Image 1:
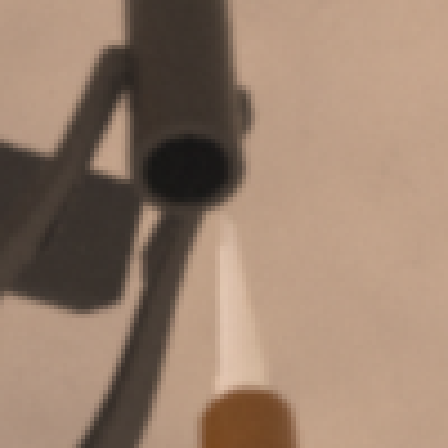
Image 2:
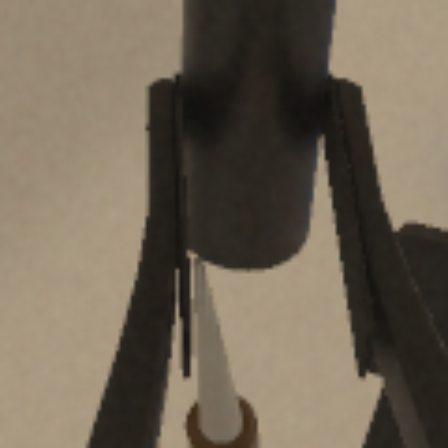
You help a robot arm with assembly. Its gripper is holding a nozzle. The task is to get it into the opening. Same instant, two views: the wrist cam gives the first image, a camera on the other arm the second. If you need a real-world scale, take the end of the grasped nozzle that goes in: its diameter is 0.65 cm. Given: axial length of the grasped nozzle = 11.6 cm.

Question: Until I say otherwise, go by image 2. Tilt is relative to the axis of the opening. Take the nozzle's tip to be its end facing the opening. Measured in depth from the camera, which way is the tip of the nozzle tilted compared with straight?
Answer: Toward the camera
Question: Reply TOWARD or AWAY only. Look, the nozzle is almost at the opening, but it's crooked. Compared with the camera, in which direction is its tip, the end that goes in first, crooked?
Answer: TOWARD
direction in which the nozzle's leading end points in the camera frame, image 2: [-0.11, -0.64, -0.76]
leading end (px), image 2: (198, 261)
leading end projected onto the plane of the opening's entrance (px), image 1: (222, 177)
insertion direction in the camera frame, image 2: [0.00, -0.79, -0.61]
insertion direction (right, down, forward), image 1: [-0.02, -0.83, 0.55]
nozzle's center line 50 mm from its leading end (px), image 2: (221, 427)
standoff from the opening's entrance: 8 mm
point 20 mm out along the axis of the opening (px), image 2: (234, 331)
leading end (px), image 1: (225, 216)
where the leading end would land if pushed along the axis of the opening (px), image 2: (200, 217)
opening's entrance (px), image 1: (187, 170)
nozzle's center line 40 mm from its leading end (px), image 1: (242, 383)
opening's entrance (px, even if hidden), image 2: (242, 221)
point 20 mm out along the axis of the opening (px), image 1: (193, 275)
